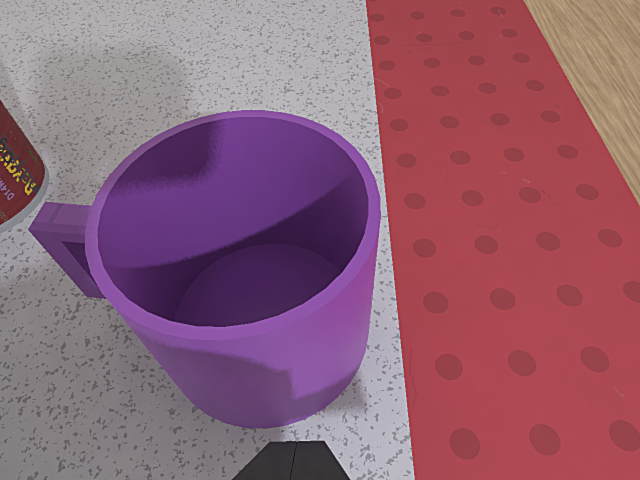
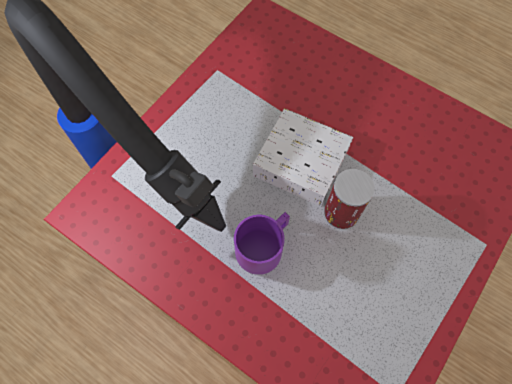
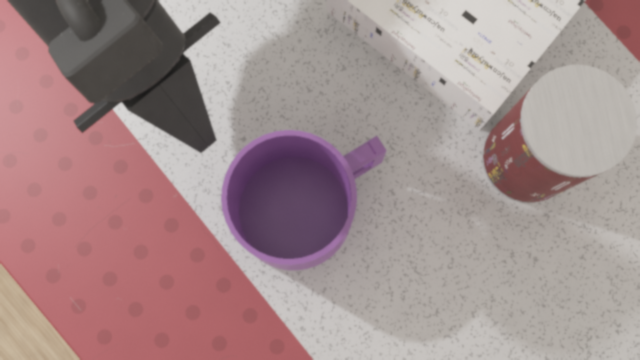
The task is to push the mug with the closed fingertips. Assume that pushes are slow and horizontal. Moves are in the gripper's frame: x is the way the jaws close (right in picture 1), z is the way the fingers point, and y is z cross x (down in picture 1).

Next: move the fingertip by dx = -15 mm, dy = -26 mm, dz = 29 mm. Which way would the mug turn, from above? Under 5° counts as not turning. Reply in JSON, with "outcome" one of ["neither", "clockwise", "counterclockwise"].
{"outcome": "neither"}

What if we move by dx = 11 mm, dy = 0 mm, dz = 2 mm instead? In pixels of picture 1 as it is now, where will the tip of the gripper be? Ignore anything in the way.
[341, 456]
